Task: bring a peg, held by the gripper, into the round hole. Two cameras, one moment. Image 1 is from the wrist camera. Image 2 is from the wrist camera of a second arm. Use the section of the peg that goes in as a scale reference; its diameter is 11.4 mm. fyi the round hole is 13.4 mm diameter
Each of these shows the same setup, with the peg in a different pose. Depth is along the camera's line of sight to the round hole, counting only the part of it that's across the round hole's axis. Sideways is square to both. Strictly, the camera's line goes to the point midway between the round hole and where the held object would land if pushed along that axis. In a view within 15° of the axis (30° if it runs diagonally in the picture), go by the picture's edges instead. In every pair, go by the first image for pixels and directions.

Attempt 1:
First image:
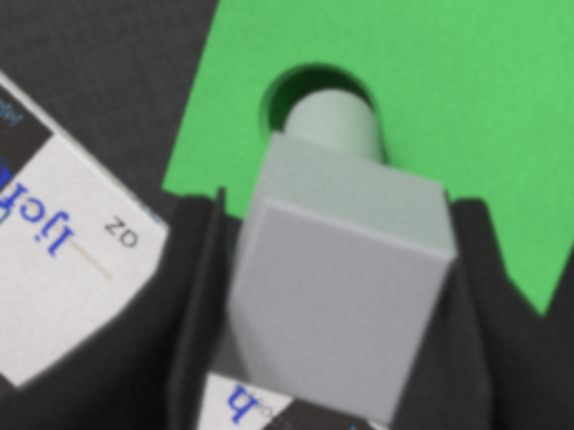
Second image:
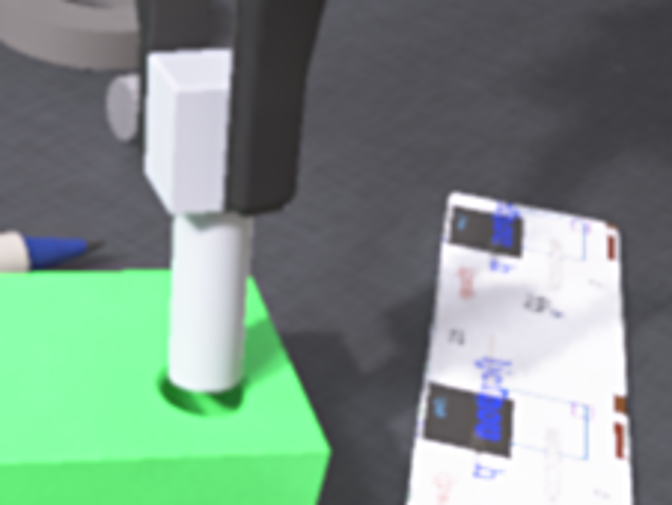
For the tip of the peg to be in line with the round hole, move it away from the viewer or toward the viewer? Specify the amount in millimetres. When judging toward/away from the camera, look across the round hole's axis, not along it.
0.1 mm toward
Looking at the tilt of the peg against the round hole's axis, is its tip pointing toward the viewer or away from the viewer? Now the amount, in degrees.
5.2 degrees away
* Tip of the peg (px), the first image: x=332, y=136
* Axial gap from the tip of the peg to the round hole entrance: 1.1 mm

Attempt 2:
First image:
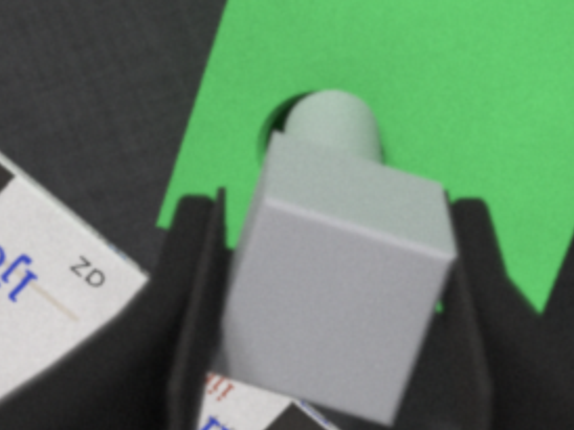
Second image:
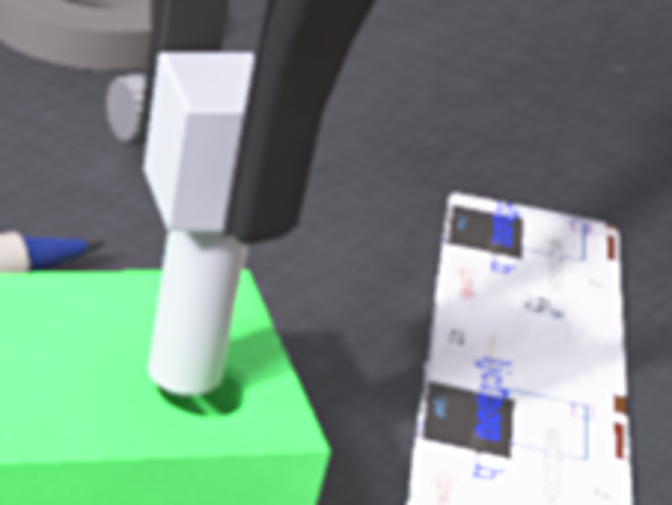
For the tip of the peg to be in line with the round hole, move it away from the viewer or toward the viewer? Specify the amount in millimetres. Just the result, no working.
2.9 mm away
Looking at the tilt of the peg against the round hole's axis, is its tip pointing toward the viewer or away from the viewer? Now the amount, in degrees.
0.0 degrees
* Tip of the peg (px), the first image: x=332, y=136
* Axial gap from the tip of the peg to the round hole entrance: 2.7 mm
